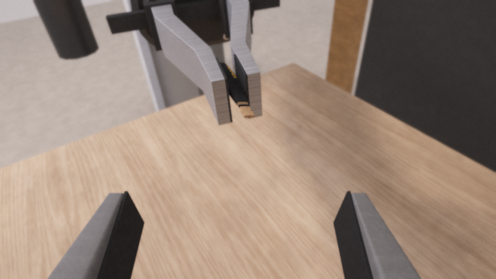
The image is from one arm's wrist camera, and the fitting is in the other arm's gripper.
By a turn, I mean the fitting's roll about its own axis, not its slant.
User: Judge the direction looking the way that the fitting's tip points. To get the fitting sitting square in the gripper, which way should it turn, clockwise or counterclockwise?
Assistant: clockwise
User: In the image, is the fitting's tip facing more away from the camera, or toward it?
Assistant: toward
